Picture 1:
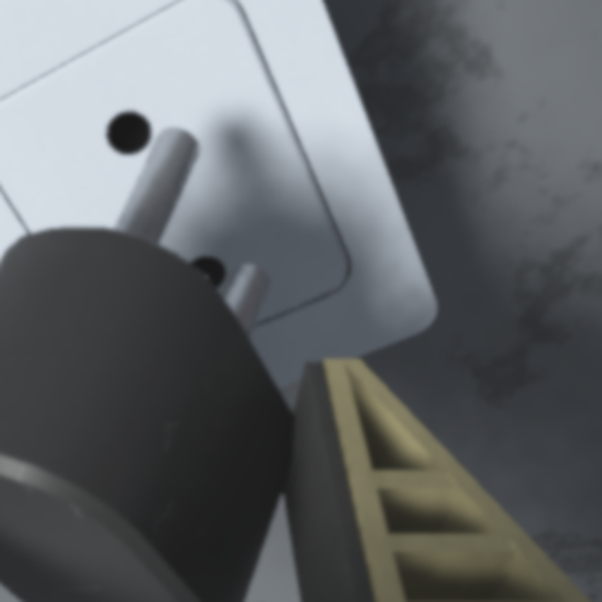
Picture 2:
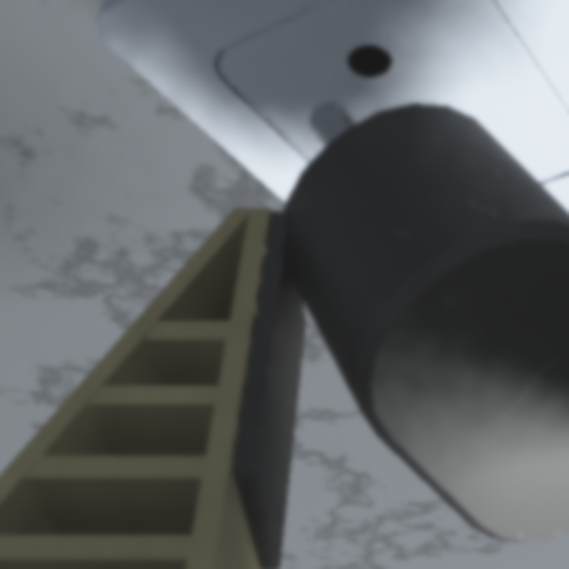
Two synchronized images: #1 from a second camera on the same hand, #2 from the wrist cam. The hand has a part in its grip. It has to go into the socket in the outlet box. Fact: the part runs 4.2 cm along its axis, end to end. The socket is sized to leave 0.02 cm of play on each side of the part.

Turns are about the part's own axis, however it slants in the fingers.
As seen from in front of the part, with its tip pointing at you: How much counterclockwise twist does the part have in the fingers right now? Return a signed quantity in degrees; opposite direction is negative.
-31.5
